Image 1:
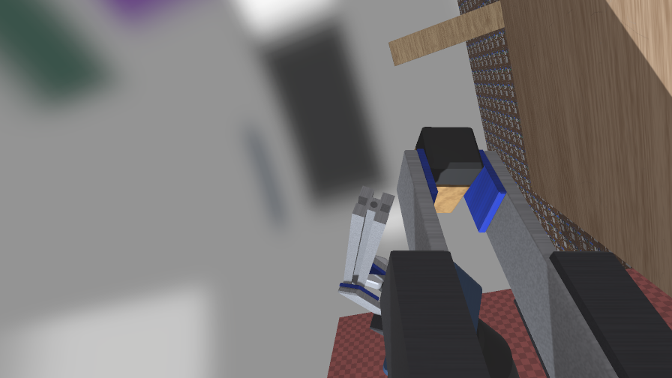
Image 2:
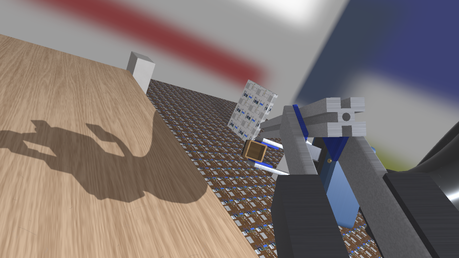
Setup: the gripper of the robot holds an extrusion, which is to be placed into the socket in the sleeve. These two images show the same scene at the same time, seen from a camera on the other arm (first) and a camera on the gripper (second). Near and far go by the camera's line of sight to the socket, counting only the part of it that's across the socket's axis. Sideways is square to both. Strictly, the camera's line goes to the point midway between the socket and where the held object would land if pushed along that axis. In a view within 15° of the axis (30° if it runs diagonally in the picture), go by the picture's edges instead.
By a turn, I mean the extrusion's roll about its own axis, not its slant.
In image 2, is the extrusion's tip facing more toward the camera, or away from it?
Away

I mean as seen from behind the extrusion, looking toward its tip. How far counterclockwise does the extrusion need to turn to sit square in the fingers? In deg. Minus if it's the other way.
-0.3

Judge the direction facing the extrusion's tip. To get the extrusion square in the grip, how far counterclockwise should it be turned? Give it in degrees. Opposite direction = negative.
+0.3
